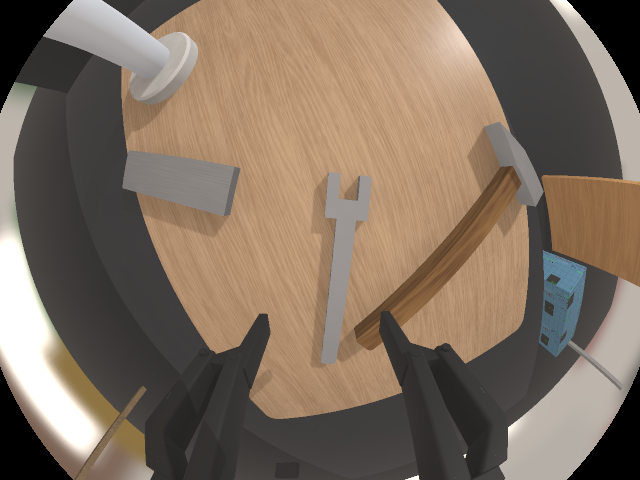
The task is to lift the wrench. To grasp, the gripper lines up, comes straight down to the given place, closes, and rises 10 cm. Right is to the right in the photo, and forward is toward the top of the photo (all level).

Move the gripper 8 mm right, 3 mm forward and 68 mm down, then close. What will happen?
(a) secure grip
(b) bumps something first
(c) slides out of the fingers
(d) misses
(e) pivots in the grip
a

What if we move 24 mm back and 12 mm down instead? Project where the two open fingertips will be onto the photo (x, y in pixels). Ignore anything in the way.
(276, 342) and (371, 341)

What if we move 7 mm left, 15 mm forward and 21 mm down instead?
(263, 286) and (363, 284)

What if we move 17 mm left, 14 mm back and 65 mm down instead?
(267, 295) and (340, 294)

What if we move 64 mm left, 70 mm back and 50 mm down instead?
(226, 347) and (289, 352)
